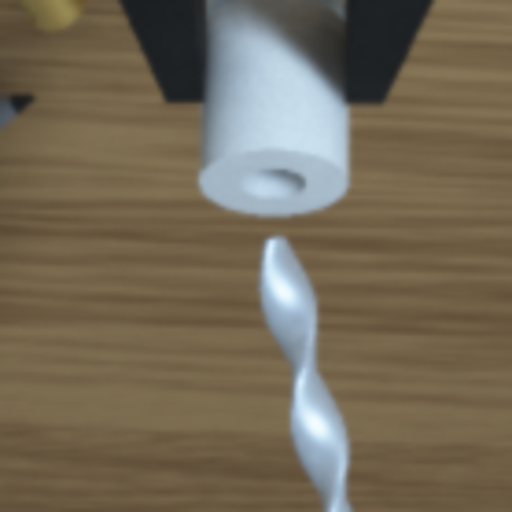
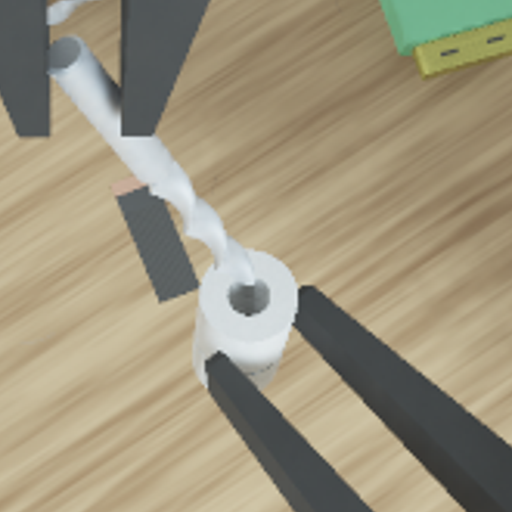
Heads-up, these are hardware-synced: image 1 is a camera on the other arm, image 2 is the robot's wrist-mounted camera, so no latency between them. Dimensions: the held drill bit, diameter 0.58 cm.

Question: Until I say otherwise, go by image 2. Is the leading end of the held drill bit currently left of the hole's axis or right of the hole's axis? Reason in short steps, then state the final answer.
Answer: Leading end at (241, 274), hole at (248, 295)
Gap along the axis ≈ 5.9 mm
Pushed straight in, it lands at (238, 286)
Its miss has a component of 11.7 px left
Scale that way ≈ 6.08 px/mm
Offset = 11.7 / 6.08 = 1.9 mm
So: Left
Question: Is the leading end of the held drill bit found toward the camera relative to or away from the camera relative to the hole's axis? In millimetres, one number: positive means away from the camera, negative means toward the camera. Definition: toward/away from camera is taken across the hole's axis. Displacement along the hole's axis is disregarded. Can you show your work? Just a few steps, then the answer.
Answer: Image 2: leading end at (241, 274), hole at (248, 295)
Image 1: leading end at (274, 241), hole at (273, 183)
Let g be the gap along the axis, d the offset away from image 2's camera, and s the offset to the right in image 2
s ≈ -1.9 mm
In image 2 it looks 3.1 mm out along the axis: 0.33 g + 0.94 d + 0.01 s = 3.1
In image 1 it looks 6.3 mm out along the axis: 0.9 g + 0.28 d - 0.35 s = 6.3
Solving: g = 5.9 mm, d = 1.3 mm
So: +1.3
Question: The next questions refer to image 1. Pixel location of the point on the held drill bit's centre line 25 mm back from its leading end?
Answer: (326, 466)
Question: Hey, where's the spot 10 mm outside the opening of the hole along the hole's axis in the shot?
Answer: (272, 267)
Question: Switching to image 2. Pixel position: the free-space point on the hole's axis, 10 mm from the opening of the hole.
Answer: (253, 275)
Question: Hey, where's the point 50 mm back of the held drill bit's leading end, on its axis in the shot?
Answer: (128, 134)
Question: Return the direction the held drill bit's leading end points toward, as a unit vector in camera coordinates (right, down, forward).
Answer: [0.45, 0.38, 0.81]
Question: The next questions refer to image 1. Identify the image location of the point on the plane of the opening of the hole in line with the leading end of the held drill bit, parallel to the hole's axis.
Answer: (275, 193)
